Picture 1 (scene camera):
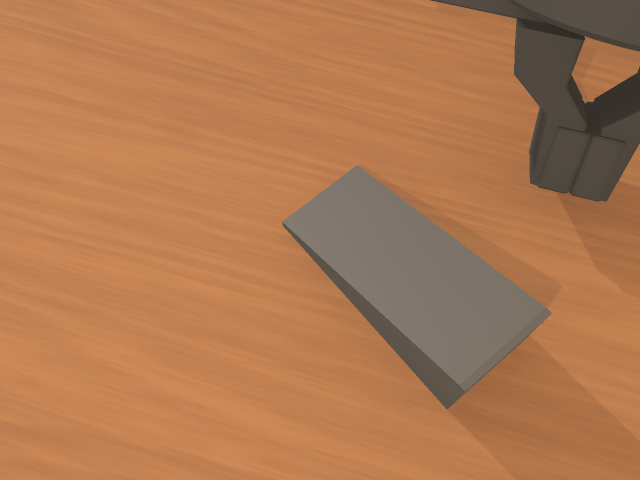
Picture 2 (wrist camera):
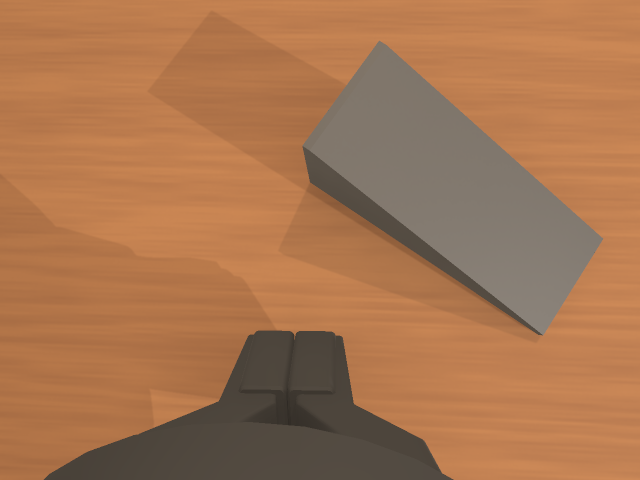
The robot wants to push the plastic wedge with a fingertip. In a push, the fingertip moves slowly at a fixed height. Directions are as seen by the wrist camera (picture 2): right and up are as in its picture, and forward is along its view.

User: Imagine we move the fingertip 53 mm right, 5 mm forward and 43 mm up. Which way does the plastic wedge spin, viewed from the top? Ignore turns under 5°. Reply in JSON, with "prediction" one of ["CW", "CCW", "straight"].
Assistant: {"prediction": "CCW"}

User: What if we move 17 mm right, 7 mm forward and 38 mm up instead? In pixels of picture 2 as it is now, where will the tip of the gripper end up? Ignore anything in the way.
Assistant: [363, 221]

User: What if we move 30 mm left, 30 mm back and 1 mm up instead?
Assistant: [124, 415]

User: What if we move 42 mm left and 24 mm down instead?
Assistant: [126, 474]
